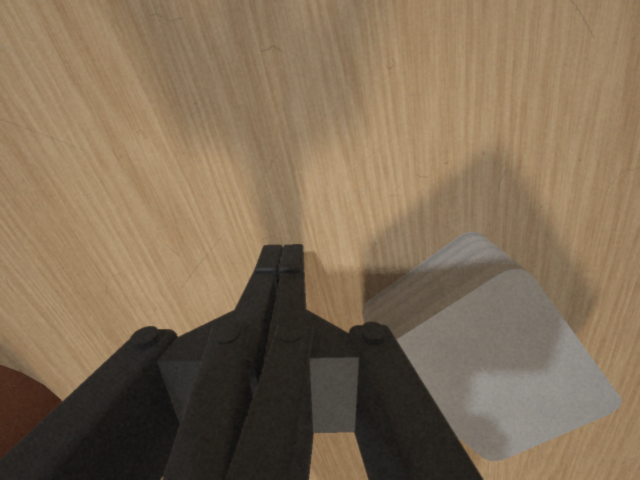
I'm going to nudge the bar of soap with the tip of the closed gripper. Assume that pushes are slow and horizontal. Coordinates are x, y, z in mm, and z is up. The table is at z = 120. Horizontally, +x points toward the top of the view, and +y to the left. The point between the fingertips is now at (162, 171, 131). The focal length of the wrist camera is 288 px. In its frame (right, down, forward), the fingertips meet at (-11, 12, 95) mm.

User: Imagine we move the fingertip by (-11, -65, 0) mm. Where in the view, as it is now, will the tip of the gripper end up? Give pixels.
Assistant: (475, 302)

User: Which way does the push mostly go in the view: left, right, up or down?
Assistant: right

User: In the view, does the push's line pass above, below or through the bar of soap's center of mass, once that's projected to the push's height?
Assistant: Above it

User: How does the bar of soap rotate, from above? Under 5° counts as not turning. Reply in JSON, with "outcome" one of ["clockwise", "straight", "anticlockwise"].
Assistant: {"outcome": "clockwise"}
